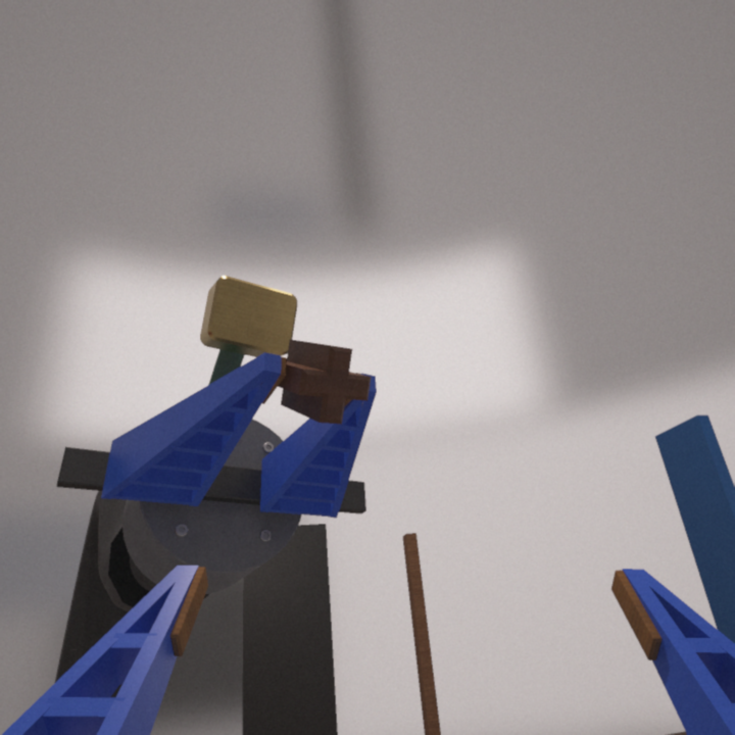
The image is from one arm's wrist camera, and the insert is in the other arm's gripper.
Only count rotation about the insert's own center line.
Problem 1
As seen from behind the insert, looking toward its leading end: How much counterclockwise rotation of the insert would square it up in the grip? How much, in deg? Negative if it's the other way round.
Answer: 5

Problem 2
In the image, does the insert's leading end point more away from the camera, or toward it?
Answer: Toward

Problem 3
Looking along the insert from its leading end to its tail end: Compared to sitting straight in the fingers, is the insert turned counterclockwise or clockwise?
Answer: Counterclockwise
